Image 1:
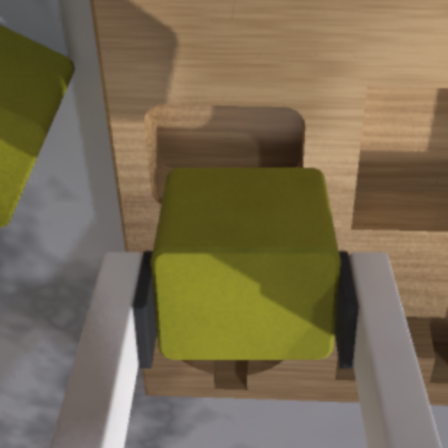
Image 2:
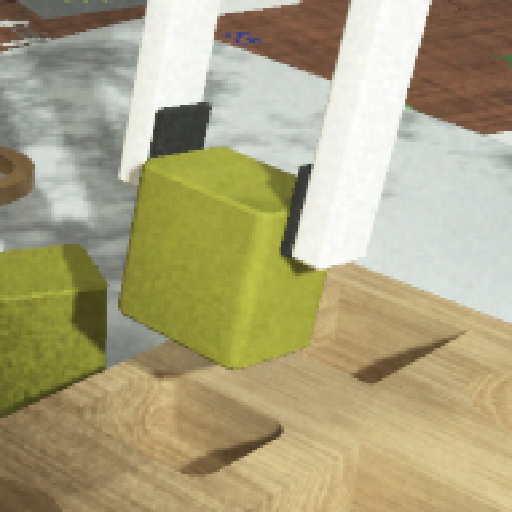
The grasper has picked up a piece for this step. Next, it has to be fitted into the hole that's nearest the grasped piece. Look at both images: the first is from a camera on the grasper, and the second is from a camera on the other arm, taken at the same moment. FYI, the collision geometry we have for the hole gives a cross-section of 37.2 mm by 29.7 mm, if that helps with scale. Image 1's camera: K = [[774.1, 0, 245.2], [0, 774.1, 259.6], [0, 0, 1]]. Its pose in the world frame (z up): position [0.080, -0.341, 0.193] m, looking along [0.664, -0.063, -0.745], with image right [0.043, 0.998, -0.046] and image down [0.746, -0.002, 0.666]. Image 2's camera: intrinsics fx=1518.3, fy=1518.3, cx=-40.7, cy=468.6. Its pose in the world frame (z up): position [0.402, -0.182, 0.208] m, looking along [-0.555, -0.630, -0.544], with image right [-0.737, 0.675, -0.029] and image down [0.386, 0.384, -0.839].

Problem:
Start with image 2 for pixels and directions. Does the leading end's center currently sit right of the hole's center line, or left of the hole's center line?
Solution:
right

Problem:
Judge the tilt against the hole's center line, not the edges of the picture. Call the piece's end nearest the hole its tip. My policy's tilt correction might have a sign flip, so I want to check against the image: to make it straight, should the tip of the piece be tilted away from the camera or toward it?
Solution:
The tip should be tilted away from the camera.

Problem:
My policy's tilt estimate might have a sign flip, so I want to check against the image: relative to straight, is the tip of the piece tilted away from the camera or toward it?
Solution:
The tip is tilted toward the camera.

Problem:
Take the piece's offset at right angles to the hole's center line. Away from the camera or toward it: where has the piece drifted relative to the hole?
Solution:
Toward it

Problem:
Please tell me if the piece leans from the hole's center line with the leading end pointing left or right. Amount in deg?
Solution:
left, 7°
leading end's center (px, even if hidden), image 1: (245, 219)
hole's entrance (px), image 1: (225, 160)
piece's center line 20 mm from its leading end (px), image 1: (245, 272)
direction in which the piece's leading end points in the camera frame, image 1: [0.00, -0.55, 0.83]
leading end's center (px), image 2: (211, 328)
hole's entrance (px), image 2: (179, 420)
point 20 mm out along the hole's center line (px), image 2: (184, 337)
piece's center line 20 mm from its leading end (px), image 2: (231, 235)
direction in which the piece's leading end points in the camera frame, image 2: [-0.11, 0.86, 0.49]
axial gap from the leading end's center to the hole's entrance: 24 mm
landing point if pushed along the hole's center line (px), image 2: (204, 429)
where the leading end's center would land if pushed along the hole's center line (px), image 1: (250, 156)
